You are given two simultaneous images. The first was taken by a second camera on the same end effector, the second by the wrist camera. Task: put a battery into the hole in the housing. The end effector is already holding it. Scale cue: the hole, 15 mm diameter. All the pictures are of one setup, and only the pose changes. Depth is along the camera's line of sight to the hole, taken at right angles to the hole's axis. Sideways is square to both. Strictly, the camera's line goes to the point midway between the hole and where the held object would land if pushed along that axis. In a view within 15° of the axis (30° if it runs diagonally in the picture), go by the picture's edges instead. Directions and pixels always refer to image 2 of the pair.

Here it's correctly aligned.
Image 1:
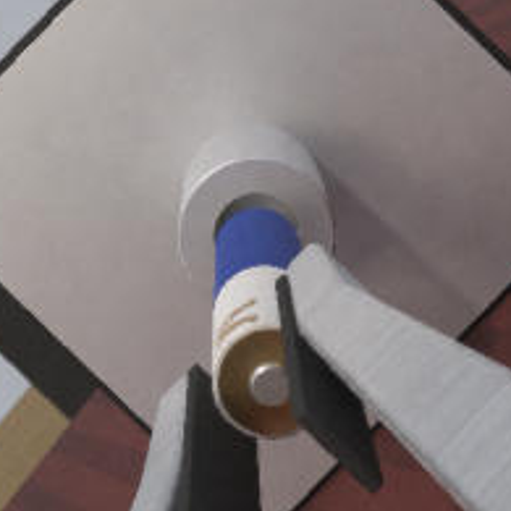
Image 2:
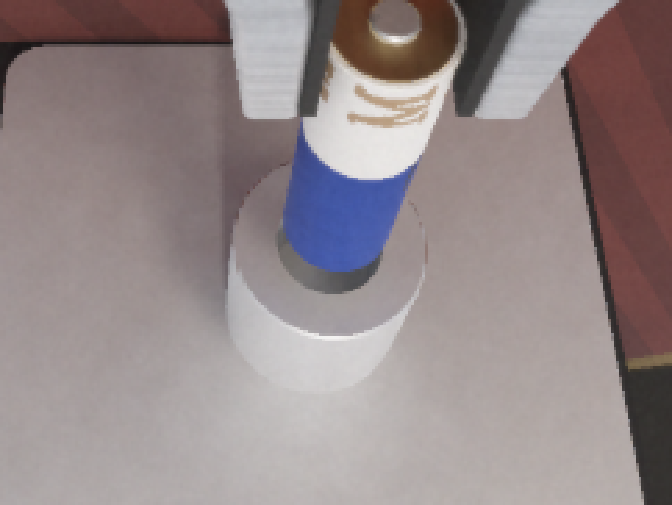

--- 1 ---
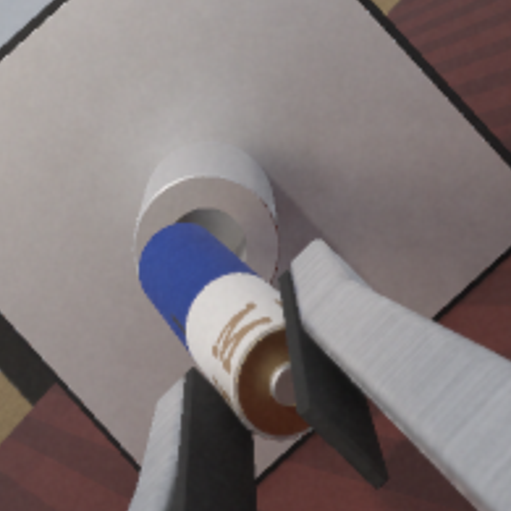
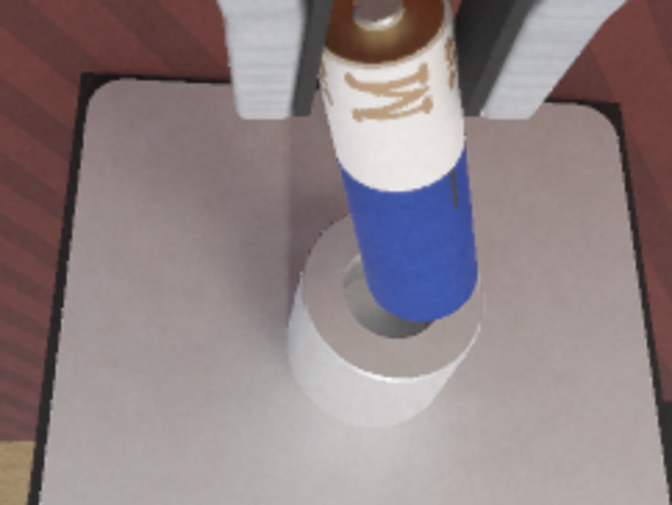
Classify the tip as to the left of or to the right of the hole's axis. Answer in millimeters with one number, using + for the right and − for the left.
2.5

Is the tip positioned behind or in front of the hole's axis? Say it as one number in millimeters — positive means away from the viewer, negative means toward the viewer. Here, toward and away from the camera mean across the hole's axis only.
-5.4

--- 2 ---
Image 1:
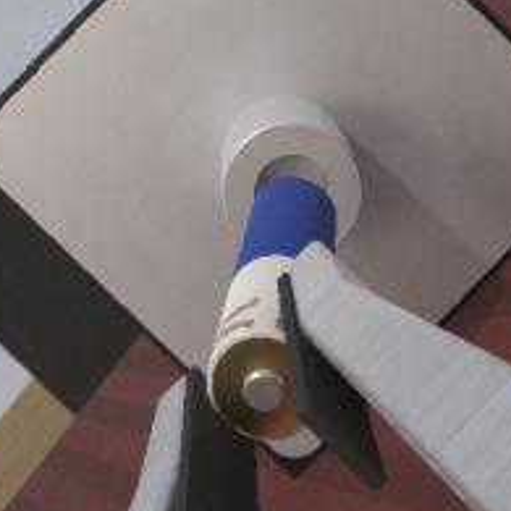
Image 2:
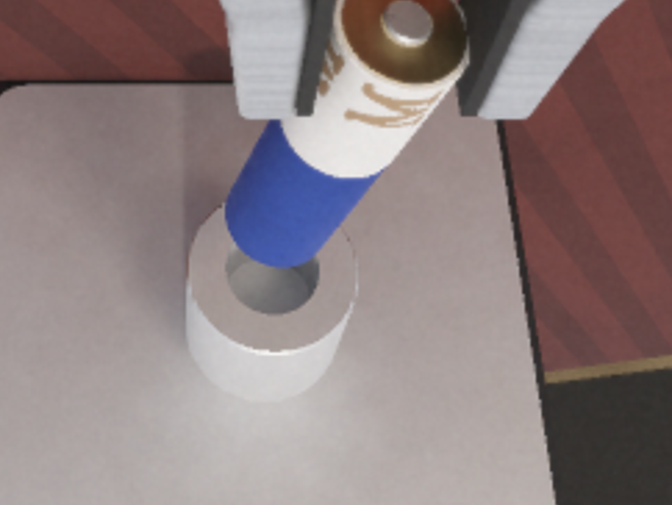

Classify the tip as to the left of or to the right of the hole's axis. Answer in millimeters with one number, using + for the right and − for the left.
-0.8

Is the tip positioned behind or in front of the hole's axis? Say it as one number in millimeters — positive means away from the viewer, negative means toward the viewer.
-4.4

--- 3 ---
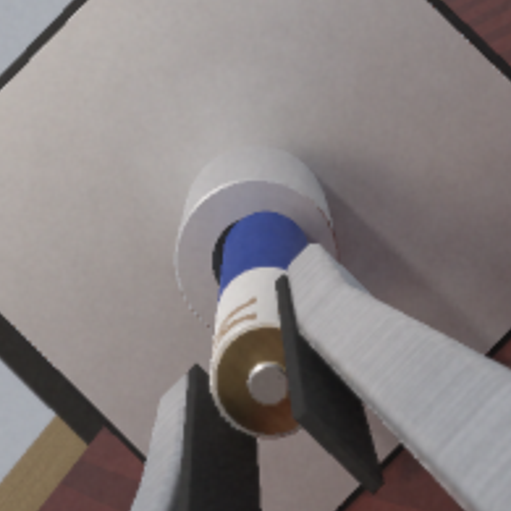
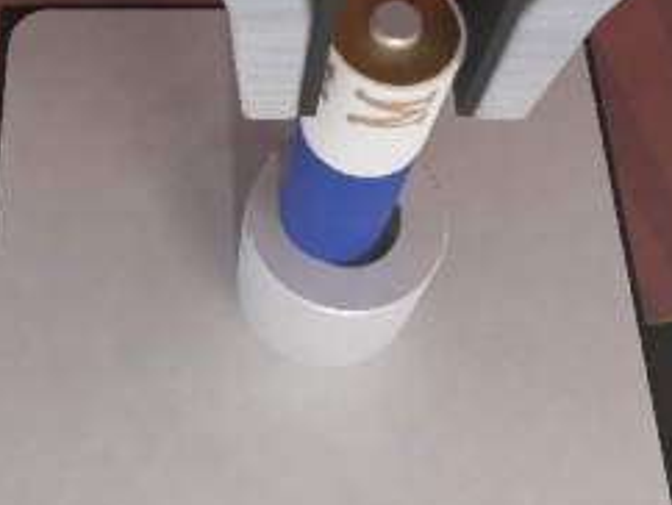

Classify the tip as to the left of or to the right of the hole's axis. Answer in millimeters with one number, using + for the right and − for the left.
-2.0
